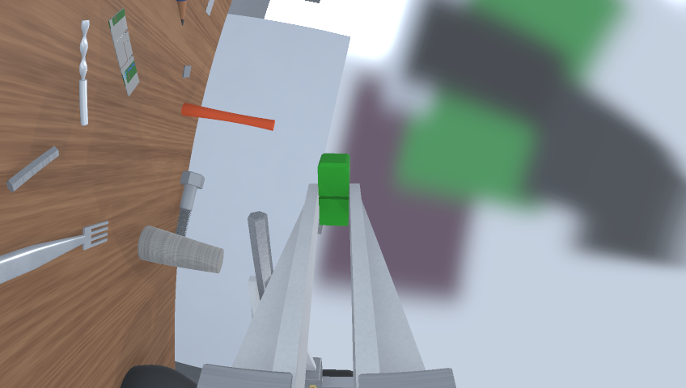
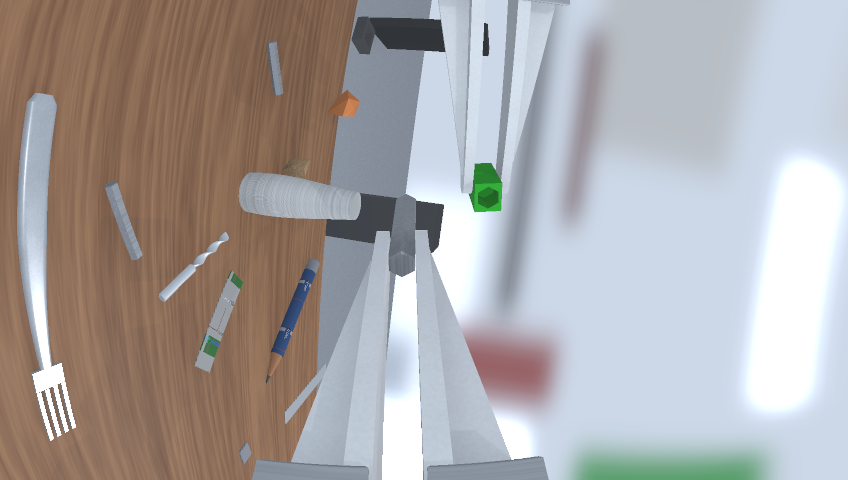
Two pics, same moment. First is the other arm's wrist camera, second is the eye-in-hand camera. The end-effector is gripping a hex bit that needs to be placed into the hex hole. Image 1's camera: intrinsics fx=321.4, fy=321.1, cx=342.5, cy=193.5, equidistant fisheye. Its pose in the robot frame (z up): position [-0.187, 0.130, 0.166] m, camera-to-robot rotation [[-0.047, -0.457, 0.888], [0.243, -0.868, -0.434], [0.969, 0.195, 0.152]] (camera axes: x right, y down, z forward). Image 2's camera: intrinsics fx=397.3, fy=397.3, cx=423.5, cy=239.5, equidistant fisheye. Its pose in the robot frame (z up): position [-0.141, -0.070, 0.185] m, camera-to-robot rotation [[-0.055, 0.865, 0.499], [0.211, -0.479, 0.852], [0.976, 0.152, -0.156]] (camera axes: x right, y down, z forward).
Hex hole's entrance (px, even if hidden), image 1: [334, 217]
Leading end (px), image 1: [257, 215]
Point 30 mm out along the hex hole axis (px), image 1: [335, 276]
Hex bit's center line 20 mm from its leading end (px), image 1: [262, 256]
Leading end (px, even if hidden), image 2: [406, 203]
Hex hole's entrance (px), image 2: [488, 197]
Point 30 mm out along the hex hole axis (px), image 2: [504, 237]
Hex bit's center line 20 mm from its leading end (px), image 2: [404, 226]
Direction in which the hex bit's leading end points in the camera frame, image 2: [-0.01, -0.45, 0.89]
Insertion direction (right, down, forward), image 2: [-0.03, -0.50, 0.87]
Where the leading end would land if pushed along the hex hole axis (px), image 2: [406, 202]
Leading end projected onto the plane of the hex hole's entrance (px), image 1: [257, 213]

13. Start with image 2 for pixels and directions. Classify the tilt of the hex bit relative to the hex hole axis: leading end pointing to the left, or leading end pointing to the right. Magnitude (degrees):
0°

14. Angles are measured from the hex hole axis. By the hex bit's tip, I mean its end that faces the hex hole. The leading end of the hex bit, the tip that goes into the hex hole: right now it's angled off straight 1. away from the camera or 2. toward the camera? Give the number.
1
